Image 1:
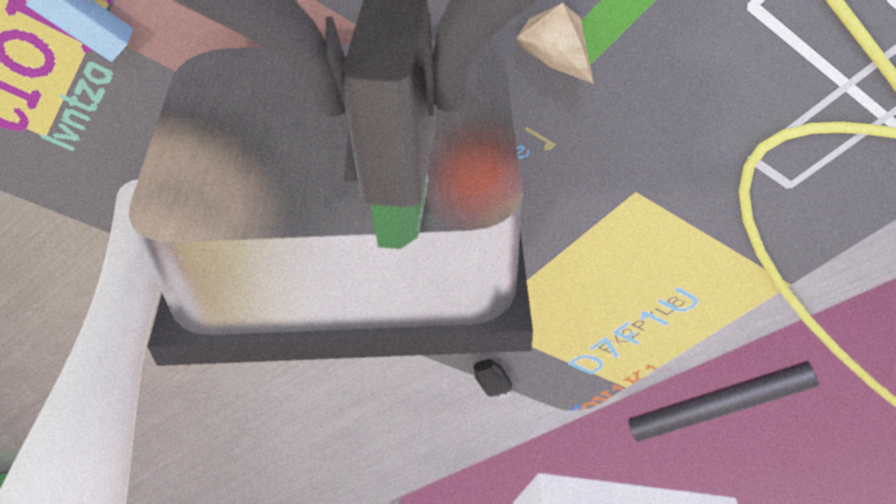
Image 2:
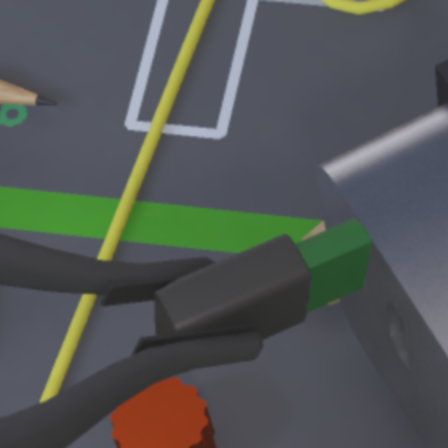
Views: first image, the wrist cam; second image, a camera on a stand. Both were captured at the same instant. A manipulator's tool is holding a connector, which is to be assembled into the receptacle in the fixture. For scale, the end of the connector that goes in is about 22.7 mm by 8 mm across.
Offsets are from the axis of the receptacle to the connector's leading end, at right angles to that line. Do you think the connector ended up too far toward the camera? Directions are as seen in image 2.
Yes
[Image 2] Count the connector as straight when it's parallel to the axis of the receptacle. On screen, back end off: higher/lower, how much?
Higher, 3°
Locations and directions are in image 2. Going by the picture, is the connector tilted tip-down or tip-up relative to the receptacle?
tip-down
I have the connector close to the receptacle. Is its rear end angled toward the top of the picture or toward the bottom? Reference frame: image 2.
Top
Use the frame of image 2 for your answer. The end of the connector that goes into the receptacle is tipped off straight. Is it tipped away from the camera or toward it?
away
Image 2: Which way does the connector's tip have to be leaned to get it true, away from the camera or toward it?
Toward
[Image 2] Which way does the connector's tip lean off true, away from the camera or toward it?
Away
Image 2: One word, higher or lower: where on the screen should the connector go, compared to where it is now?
lower
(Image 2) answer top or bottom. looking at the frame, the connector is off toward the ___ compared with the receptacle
top
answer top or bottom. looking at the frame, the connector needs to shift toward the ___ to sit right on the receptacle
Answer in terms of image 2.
bottom
